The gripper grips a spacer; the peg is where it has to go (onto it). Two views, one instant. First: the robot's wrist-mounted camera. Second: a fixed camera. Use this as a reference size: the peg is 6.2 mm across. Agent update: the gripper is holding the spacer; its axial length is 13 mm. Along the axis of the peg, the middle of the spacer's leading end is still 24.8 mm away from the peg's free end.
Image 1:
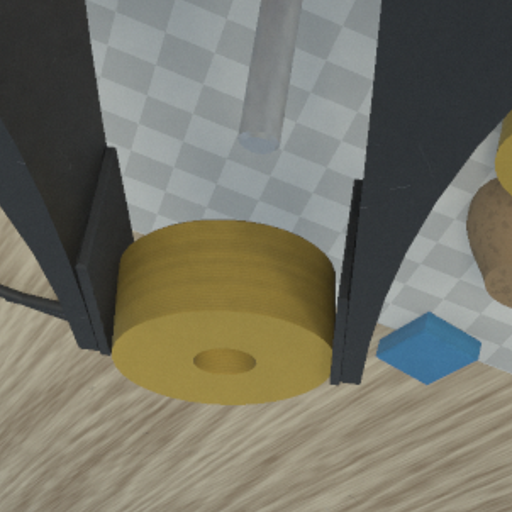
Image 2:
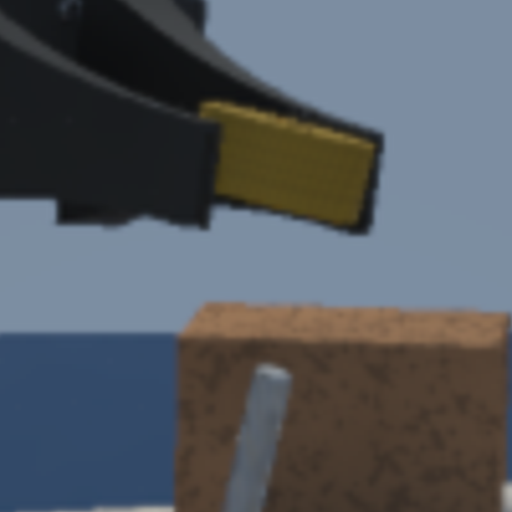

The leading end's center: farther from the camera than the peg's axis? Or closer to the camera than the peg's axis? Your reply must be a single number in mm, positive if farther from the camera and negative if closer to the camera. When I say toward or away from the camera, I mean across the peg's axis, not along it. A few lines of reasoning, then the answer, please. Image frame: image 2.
Image 2: leading end at (270, 201), peg at (273, 371)
Image 1: leading end at (228, 274), peg at (258, 145)
Let g be the gap along the axis, d the offset away from image 2's camera, and s the offset to the right in image 2
s ≈ -6.6 mm
In image 2 it looks 26.1 mm out along the axis: 0.96 g + 0.27 d = 26.1
In image 1 it looks 17.1 mm out along the axis: 0.89 g - 0.39 d + 0.24 s = 17.1
Solving: g = 24.8 mm, d = 8.6 mm
Final answer: 8.6
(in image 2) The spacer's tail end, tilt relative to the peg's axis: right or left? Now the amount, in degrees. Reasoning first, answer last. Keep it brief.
Leading end at (270, 201)
10 mm back along its center line: (285, 140)
If it were straight, that would be at (283, 141)
The difference has a component of 1.4 px right
At about 6.3 px/mm, that's 1.4 / 6.3 = 0.2 mm
Its tail end leans asin(0.2 / 10) = 1° that way, so its leading end points left
Final answer: 1 deg right
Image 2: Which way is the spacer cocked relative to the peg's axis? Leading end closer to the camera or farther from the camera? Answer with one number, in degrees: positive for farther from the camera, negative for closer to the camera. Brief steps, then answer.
If it were straight, the spacer would be seen about 76° from end-on
It's seen about 86° from end-on
Its tail end leans 86 - 76 = 10° farther from the camera, so its leading end points closer to the camera
Final answer: -10
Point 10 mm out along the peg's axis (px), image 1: (248, 207)
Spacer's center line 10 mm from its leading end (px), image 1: (225, 343)
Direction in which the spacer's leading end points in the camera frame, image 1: [-0.01, -0.92, 0.40]
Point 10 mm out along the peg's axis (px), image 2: (287, 312)
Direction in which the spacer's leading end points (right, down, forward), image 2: [-0.25, 0.95, 0.20]
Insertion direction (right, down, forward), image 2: [-0.22, 0.90, 0.37]
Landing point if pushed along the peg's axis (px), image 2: (236, 348)
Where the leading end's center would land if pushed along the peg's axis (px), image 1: (255, 108)
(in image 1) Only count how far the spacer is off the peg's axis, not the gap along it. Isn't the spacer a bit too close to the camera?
Yes
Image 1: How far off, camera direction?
10.7 mm too close to the camera.
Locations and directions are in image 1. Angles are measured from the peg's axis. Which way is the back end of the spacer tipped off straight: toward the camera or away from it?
The back end is tipped toward the camera.
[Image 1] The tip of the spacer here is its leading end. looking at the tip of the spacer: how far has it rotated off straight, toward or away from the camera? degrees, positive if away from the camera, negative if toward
+8°
